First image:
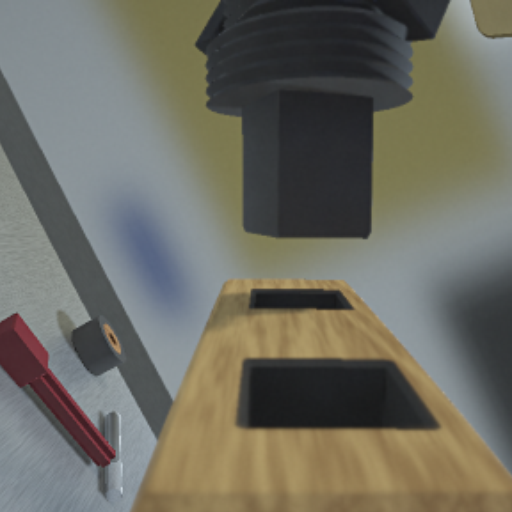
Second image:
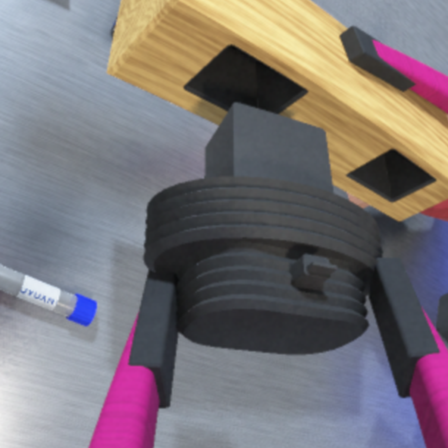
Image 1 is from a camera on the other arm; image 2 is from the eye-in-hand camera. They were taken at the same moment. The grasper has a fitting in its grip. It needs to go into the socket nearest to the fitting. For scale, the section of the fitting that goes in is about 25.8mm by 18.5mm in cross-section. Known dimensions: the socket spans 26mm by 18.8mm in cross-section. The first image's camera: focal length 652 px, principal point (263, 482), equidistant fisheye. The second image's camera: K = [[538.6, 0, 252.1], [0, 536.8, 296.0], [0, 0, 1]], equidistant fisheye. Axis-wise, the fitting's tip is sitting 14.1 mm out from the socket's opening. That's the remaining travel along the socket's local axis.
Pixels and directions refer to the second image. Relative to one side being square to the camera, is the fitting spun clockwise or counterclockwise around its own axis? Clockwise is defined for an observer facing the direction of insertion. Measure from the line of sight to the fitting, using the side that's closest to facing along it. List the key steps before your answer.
Across its leading end, its midline runs from (220, 123) to (305, 147)
Square to the camera, that would run from (217, 138) to (311, 133)
So it's rolled about 28° clockwise
So: clockwise
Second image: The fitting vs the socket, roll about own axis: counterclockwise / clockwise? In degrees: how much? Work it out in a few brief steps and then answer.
Across its leading end, its midline runs from (220, 123) to (305, 147)
Matched to the socket, that would run from (227, 116) to (297, 153)
So it's rolled about 16° counterclockwise
So: counterclockwise, 16 degrees
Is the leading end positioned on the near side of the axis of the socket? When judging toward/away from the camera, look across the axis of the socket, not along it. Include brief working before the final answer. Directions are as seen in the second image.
The second image: leading end at (264, 135), socket at (246, 89)
The first image: leading end at (302, 234), socket at (298, 298)
Let g be the gap along the axis, d the offset away from the second image's camera, and s the offset to the right in the second image
s ≈ 4.1 mm
In the second image it looks 12.4 mm out along the axis: 0.72 g + 0.7 d - 0.01 s = 12.4
In the first image it looks 13.1 mm out along the axis: 0.99 g - 0.11 d - 0.11 s = 13.1
Solving: g = 14.1 mm, d = 3.3 mm
So: no
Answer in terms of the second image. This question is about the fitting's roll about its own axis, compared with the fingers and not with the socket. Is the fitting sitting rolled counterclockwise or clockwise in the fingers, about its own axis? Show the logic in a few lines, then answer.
Across its leading end, its midline runs from (220, 123) to (305, 147)
Square in the fingers, that would run from (217, 137) to (311, 134)
So it's rolled about 26° clockwise
So: clockwise
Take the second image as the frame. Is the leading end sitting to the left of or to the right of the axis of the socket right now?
right
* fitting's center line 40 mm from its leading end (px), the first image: (303, 44)
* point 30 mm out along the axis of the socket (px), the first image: (300, 159)
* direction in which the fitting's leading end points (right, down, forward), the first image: [0.00, 0.91, 0.42]
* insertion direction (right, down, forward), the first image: [0.00, 0.90, 0.43]
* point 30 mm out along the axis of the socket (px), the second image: (250, 178)
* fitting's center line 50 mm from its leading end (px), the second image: (273, 317)
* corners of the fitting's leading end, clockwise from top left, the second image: (234, 101), (322, 128), (289, 164), (207, 143)
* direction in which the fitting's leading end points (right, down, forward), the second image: [-0.03, -0.92, 0.38]
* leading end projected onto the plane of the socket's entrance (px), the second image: (261, 96)
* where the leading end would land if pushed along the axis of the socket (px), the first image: (301, 302)
